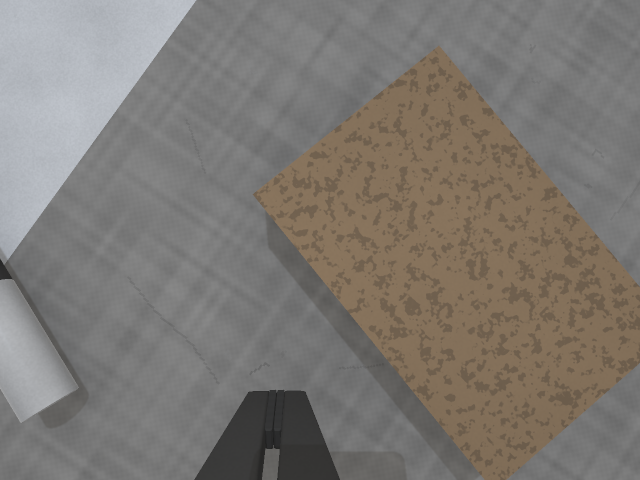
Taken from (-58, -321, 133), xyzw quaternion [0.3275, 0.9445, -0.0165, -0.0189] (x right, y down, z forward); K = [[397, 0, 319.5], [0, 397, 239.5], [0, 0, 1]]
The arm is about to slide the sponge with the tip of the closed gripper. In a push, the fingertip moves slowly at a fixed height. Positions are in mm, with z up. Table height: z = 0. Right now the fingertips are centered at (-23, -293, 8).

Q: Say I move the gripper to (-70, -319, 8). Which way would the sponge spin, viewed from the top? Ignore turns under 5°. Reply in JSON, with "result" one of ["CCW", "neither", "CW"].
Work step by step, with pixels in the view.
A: The push goes from (277, 398) to (342, 237).
In the view, it goes mostly up.
The center of mass is at (447, 262). Projected to the push's height, it's at (441, 262).
The push's line passes left of the center of mass.
Pushing up, left of the center of mass, turns it clockwise.
Answer: {"result": "CW"}

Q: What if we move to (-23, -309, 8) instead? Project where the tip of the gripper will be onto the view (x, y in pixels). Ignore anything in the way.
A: (245, 357)

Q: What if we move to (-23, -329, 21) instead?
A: (192, 311)
